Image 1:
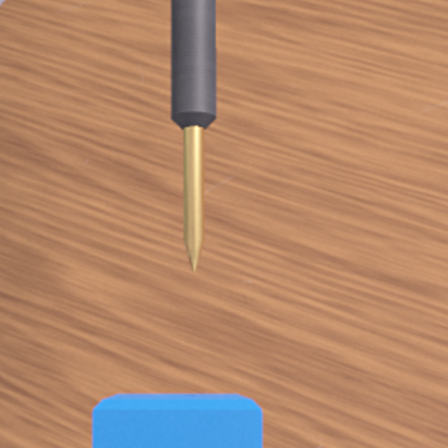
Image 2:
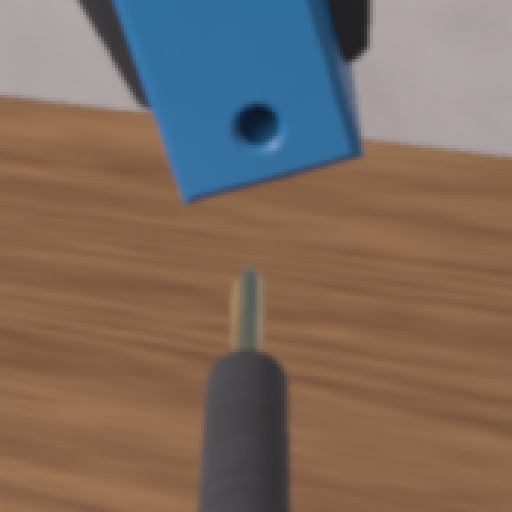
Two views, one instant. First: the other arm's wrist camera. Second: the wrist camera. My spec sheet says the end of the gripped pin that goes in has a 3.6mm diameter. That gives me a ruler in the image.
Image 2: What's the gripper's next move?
Shift the gripped pin 1 mm to the right and 9 mm toward the viewer. Then slide it straight in.
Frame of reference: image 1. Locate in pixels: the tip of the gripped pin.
(193, 271)
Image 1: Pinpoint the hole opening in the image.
(175, 395)
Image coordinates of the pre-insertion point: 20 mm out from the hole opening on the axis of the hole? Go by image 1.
(175, 274)
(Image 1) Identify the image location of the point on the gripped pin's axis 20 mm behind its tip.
(193, 159)
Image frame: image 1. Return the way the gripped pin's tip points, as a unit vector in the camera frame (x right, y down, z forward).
[0.00, 1.00, -0.07]
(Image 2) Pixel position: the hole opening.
(258, 128)
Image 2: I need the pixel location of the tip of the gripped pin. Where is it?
(250, 267)
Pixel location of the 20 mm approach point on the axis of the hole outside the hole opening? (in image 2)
(257, 191)
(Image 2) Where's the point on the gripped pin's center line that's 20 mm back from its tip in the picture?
(248, 350)
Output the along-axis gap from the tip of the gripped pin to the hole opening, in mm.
21
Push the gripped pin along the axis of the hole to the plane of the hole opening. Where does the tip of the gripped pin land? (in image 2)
(251, 193)
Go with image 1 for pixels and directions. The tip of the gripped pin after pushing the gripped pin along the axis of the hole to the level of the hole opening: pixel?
(194, 394)
